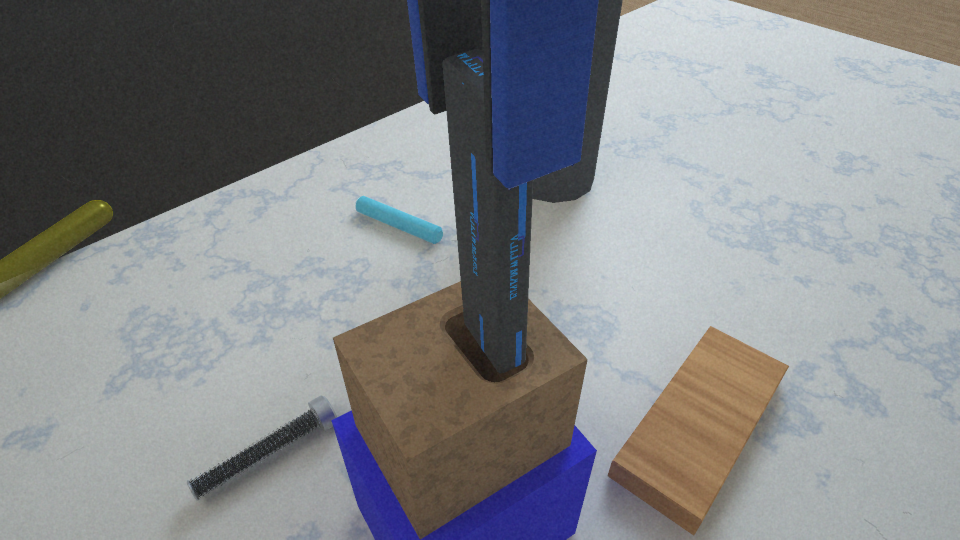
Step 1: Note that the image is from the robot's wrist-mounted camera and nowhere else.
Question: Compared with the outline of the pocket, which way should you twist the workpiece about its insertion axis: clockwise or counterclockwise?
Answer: Twist it counterclockwise.
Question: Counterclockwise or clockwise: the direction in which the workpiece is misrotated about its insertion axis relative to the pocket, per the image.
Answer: clockwise
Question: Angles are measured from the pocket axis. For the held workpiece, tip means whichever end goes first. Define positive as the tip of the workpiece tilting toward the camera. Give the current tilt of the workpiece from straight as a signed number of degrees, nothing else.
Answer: -4
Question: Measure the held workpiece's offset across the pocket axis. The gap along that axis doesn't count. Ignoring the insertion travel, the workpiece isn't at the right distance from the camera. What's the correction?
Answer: Move it farther from the camera.
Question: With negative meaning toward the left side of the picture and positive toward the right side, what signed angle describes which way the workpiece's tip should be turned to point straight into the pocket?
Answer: -2°
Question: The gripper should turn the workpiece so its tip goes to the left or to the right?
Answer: So the tip goes to the left.
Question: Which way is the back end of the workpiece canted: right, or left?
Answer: It's canted left.
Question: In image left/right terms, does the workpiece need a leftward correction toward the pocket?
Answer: Yes
